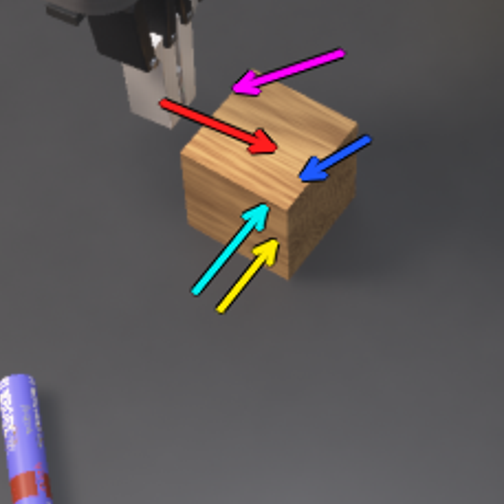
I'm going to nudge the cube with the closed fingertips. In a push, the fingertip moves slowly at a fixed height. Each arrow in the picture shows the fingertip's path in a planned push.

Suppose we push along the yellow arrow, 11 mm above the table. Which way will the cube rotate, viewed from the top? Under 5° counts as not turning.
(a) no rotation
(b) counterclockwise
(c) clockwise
b
